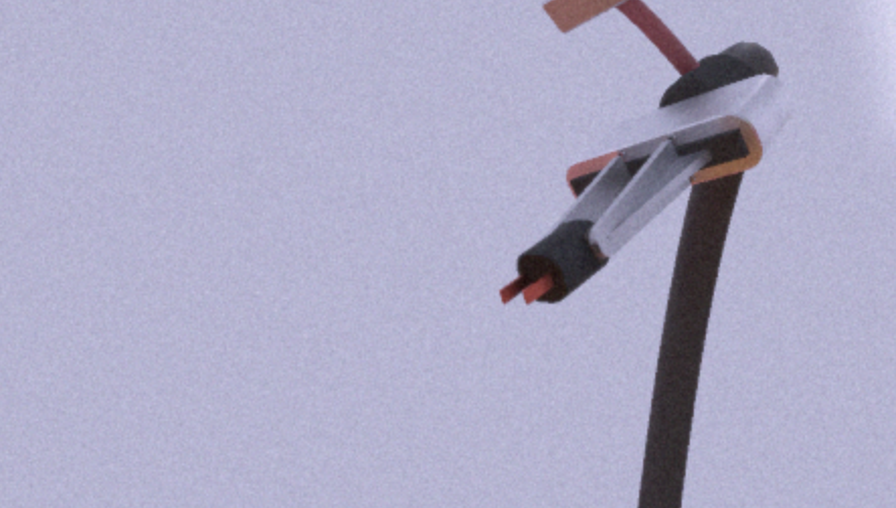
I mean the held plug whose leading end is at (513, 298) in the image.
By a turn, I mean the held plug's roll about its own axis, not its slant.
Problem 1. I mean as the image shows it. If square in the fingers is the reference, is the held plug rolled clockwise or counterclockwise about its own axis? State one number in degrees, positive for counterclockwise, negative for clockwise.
-9.3
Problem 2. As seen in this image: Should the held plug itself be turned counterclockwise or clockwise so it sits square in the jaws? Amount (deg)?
9.3 deg counterclockwise
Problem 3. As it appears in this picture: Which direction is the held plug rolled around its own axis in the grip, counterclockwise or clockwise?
Clockwise
